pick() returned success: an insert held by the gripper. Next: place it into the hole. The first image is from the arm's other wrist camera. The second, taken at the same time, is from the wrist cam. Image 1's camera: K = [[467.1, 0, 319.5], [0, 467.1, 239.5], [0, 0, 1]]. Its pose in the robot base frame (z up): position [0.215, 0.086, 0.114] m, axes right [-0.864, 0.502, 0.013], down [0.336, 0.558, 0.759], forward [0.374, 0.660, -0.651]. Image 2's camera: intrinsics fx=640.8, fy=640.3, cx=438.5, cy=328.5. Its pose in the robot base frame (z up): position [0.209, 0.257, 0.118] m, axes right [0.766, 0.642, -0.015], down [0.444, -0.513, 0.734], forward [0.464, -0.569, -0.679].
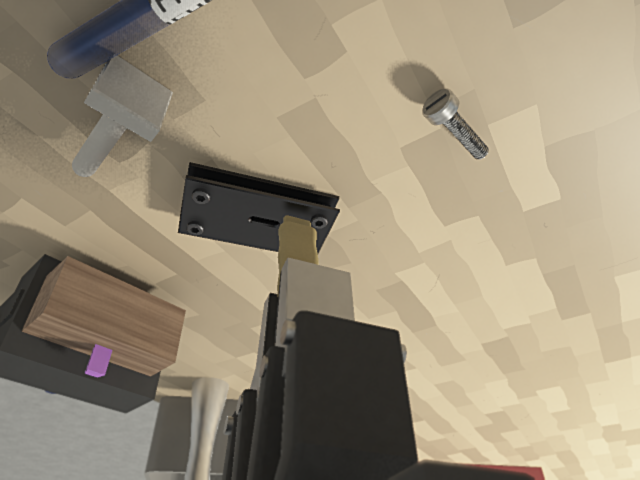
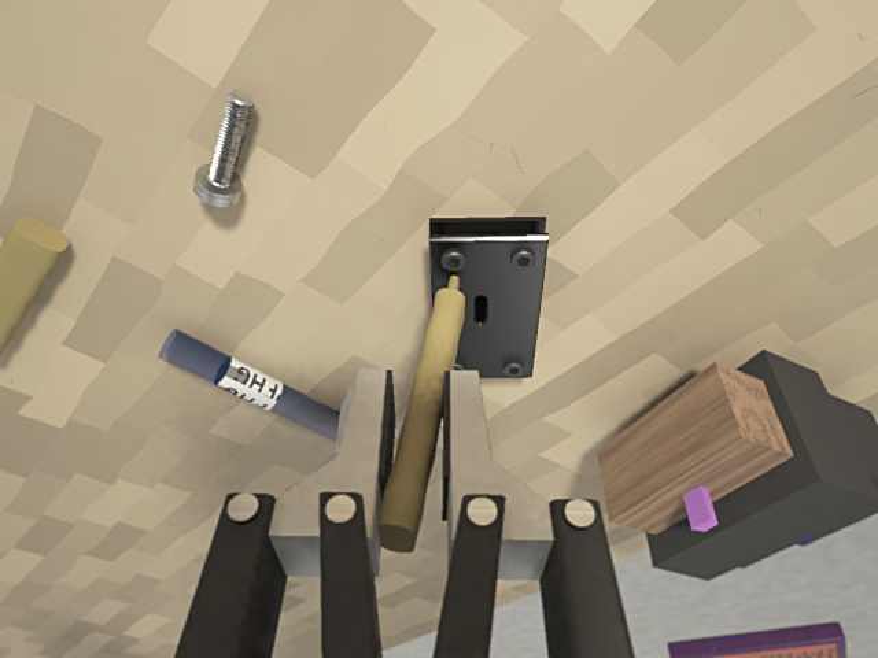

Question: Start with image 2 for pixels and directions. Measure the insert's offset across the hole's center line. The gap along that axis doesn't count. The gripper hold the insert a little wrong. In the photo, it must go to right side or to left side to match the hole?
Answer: Right side
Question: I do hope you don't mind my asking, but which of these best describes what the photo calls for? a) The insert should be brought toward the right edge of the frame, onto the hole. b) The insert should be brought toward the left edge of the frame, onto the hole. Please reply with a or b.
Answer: a
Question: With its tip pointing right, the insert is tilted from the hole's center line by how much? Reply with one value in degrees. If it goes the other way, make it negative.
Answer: 9
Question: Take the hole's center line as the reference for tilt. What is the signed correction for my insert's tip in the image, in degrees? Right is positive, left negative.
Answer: -9°
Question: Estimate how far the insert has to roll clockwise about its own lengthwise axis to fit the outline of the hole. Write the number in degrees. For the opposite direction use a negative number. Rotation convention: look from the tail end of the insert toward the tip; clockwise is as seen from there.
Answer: -2
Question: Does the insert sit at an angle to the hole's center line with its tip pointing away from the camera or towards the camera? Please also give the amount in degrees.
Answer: 0°
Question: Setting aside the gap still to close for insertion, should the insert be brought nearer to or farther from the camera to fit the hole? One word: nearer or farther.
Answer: farther
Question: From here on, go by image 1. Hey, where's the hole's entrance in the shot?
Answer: (264, 222)
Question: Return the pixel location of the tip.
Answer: (297, 220)
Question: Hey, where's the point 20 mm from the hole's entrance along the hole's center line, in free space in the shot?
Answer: (260, 269)
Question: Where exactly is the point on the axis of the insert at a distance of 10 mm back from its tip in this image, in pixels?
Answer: (297, 240)
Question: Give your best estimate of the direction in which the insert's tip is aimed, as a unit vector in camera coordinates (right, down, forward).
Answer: [-0.05, -0.64, 0.76]
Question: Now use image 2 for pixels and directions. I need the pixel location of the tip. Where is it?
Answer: (454, 289)
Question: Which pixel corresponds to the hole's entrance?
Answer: (481, 310)
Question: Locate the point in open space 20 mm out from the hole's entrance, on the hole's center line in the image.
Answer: (483, 374)
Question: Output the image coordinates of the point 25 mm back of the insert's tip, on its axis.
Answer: (434, 372)
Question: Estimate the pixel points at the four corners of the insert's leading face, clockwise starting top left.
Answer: (450, 275), (459, 276), (457, 302), (449, 301)
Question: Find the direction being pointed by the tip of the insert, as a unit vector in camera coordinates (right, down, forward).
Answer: [0.18, -0.73, 0.66]
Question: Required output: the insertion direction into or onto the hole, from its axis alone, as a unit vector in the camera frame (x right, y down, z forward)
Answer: [0.01, -0.73, 0.68]
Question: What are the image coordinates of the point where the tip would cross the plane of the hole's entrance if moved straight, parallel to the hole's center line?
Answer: (454, 282)
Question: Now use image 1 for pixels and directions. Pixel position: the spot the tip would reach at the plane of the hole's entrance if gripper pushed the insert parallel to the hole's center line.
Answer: (297, 215)
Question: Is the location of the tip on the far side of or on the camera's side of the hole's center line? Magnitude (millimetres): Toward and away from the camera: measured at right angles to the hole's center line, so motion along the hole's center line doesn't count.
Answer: 4.3 mm to the camera's side
